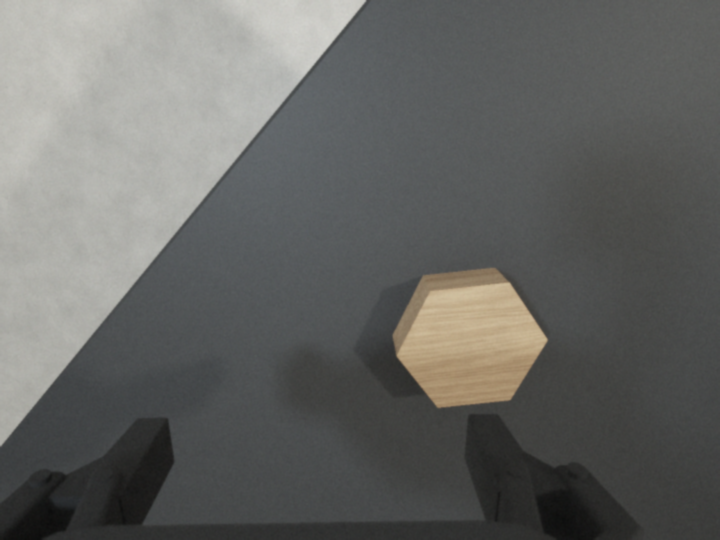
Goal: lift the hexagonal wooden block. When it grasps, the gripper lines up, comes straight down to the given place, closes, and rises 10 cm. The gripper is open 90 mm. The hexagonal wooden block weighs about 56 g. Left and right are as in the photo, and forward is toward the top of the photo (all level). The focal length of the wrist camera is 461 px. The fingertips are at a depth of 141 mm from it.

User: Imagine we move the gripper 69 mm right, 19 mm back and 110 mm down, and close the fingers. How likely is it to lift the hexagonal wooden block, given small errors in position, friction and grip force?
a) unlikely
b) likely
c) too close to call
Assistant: b

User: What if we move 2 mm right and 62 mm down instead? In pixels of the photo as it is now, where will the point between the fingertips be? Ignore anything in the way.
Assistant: [333, 344]

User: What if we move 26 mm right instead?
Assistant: [403, 438]

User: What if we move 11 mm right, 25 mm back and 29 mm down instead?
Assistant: [354, 444]

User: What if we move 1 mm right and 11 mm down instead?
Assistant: [324, 416]
